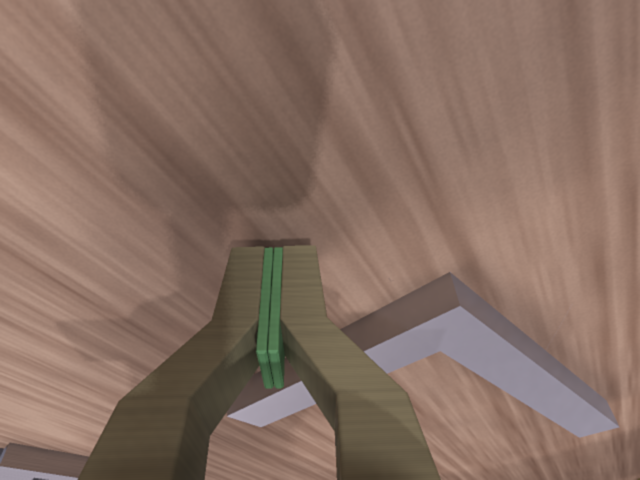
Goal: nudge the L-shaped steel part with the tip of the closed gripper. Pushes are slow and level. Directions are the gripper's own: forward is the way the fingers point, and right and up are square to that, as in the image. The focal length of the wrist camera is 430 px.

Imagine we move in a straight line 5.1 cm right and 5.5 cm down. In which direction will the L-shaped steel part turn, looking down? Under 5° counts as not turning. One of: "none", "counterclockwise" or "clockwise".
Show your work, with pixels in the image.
The push goes from (276, 268) to (431, 362).
In the image, it goes mostly right.
The center of mass is at (449, 372).
The push's line passes through the center of mass.
Pushing right, through the center of mass, slides it with almost no turn.
Answer: none

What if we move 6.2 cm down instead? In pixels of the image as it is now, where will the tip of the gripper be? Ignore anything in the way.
(290, 375)
